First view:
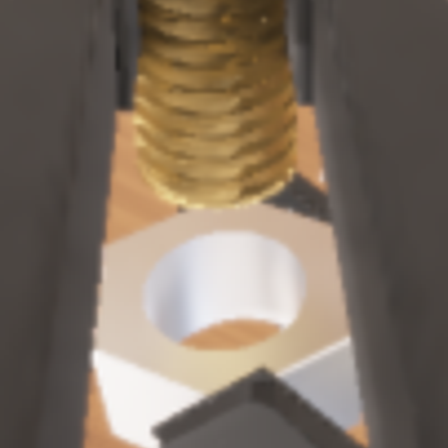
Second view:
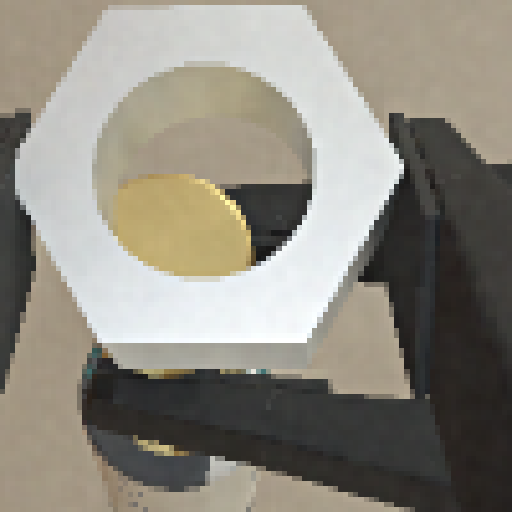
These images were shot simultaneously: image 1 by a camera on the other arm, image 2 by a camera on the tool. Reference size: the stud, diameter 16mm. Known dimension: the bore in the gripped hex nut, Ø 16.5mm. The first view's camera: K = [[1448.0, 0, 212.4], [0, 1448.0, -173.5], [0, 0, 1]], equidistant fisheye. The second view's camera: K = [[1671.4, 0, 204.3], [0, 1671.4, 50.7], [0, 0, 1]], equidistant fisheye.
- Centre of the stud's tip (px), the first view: (217, 161)
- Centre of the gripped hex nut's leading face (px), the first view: (224, 289)
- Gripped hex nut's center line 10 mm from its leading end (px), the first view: (235, 353)
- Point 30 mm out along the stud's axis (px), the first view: (224, 372)
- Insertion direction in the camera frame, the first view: [-0.03, -0.91, -0.42]
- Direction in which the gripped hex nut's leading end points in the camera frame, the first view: [-0.11, -0.87, -0.48]
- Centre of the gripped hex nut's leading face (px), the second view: (214, 212)
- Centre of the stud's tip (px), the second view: (165, 253)
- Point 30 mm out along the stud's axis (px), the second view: (157, 131)
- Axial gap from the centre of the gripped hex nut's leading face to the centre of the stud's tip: 13 mm
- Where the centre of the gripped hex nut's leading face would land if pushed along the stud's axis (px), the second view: (213, 259)
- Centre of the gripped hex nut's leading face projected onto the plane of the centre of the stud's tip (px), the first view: (221, 189)
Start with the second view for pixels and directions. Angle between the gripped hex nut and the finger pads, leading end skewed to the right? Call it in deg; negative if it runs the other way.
4
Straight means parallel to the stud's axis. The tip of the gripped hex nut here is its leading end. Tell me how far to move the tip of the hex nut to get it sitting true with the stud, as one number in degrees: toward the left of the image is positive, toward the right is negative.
4°
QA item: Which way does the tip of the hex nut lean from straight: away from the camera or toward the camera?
The tip leans 5° away from the camera.
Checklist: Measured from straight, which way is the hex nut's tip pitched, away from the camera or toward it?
The tip is pitched 5° away from the camera.
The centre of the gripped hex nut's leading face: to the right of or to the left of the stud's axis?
Right
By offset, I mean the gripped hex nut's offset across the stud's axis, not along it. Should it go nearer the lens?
No
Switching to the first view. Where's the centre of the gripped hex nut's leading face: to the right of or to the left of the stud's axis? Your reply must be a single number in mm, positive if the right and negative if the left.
0
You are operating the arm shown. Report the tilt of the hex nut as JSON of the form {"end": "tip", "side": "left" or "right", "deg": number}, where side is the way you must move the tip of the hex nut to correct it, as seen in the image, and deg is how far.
{"end": "tip", "side": "right", "deg": 5}
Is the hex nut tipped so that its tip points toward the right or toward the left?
Its tip points toward the left.
